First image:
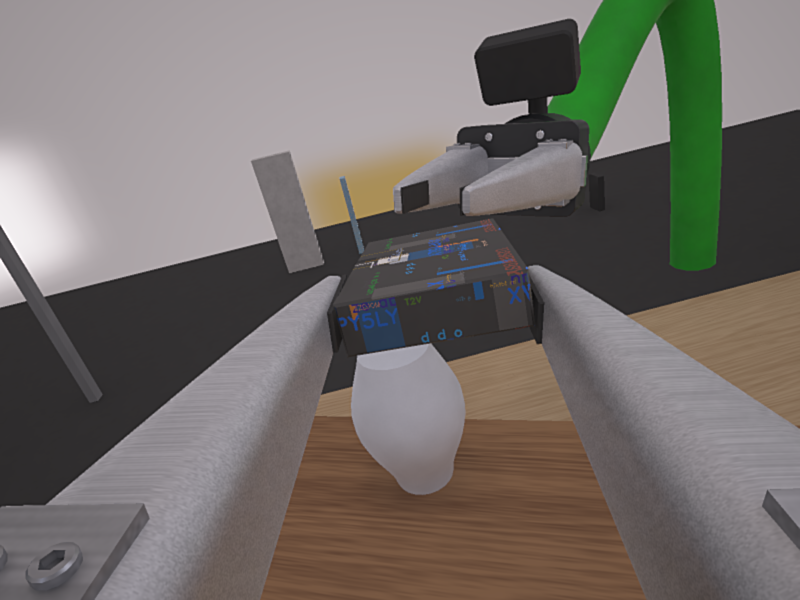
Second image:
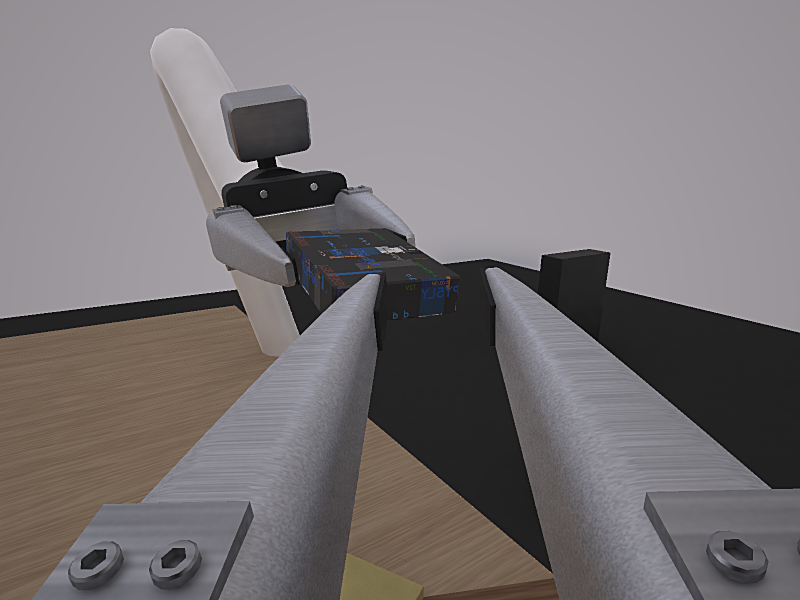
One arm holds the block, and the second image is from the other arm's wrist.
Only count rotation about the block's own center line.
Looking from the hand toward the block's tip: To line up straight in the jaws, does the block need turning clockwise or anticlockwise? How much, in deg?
Clockwise, 8.1 degrees
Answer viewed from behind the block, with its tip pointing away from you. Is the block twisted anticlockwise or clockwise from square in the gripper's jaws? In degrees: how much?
Anticlockwise, 8.1 degrees
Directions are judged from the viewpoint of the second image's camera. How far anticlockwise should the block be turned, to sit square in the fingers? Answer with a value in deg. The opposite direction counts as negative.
8.1
